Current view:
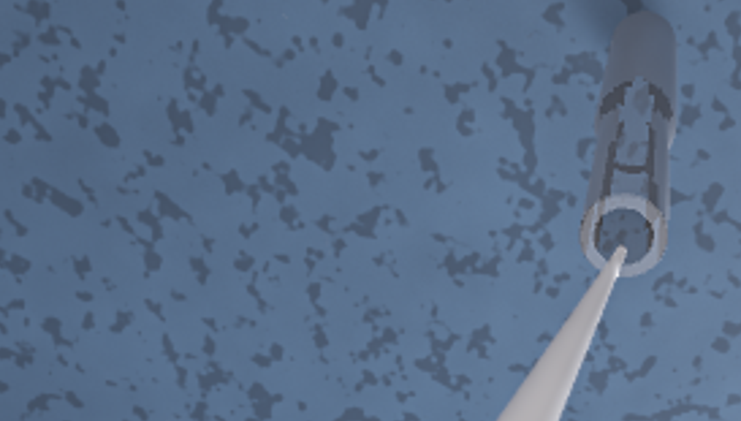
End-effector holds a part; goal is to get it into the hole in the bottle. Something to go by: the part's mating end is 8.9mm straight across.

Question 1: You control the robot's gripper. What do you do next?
Swing the part's tail end 14° right and 12° towards the camera, pivoting on its tip. Then push it straight in.

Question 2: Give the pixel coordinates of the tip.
(621, 250)

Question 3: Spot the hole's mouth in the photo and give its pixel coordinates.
(623, 237)

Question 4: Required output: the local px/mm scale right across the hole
5.6

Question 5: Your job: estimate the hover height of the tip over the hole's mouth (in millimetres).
6.4

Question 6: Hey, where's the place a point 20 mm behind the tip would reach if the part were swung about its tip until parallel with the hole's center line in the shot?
(616, 301)

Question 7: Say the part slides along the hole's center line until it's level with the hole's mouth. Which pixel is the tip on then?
(623, 236)
